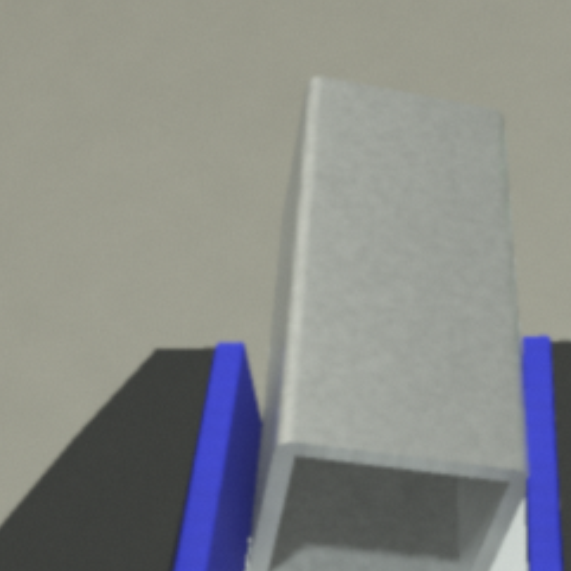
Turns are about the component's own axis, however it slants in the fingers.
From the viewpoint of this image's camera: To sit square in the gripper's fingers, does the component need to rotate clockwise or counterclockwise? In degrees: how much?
counterclockwise, 15.6°
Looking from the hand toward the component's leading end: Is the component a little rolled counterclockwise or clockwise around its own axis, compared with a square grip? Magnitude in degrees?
clockwise, 15.6°
